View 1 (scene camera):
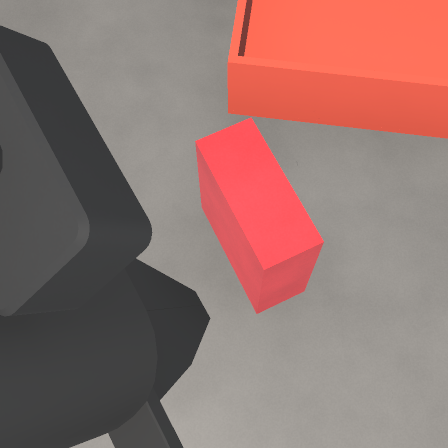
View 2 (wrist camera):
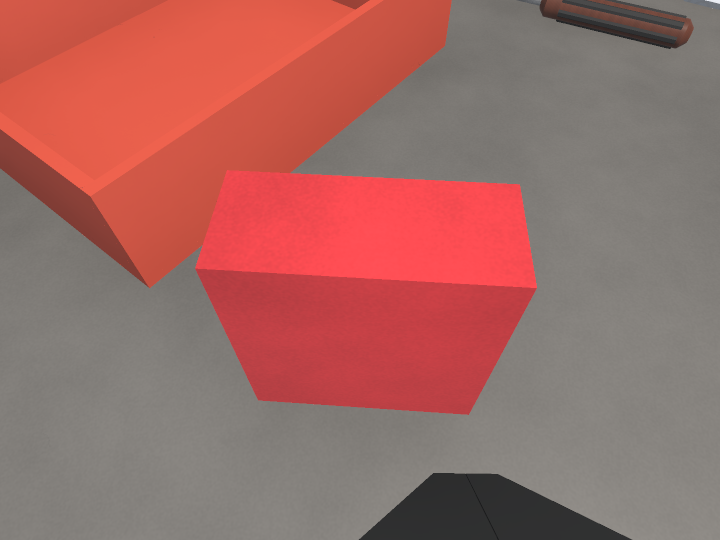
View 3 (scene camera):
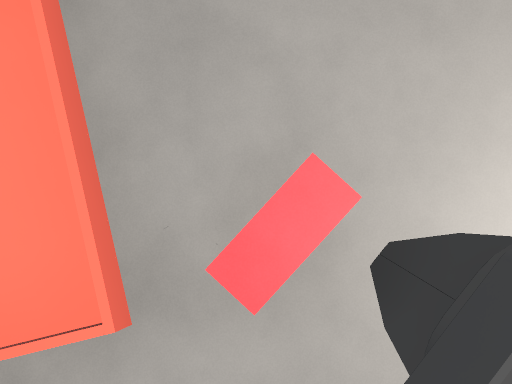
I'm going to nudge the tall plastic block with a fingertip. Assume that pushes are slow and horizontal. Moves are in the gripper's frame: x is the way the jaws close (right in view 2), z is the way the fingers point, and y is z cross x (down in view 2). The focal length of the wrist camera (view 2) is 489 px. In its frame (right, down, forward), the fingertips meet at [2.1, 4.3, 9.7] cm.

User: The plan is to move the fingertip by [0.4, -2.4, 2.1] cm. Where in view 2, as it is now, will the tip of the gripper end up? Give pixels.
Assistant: [464, 341]

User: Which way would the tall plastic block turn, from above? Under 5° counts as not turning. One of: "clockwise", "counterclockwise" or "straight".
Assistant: counterclockwise

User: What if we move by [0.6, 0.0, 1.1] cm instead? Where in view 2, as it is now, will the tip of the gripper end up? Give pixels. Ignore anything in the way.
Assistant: [480, 460]

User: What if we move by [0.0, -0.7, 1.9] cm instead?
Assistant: [448, 414]
